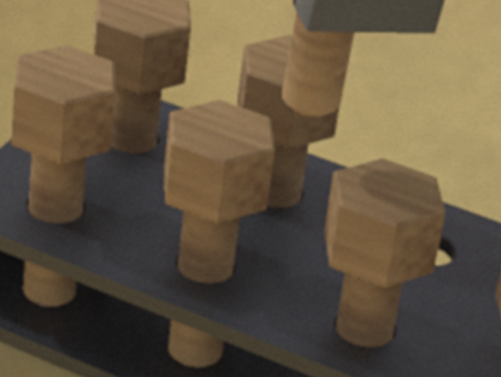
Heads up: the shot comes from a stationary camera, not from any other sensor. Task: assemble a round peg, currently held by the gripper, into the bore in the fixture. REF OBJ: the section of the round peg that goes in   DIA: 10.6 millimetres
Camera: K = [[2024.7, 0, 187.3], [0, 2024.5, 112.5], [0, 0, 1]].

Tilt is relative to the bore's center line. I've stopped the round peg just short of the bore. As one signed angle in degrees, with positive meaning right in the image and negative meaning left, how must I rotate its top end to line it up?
-2°
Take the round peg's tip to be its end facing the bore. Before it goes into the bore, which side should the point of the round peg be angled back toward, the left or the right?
It should be angled back toward the right.
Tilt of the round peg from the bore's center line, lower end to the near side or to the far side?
Far side
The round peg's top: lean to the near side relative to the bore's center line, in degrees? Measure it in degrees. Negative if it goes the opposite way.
+4
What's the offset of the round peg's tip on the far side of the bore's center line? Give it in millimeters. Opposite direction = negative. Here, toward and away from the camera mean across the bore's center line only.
-21.6
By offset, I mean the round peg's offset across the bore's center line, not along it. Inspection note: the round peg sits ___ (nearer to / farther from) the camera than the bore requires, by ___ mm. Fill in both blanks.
Nearer to, 21.6 mm
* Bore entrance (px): [427, 247]
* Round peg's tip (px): [310, 102]
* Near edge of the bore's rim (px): [425, 263]
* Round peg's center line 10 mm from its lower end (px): [319, 57]
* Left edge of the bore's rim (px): [400, 242]
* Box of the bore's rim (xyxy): [399, 231, 455, 264]
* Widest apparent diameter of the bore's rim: 56 px
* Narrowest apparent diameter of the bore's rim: 31 px
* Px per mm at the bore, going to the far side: 2.9
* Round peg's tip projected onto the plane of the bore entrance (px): [283, 288]
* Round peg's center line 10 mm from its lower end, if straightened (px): [317, 54]
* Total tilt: 5°
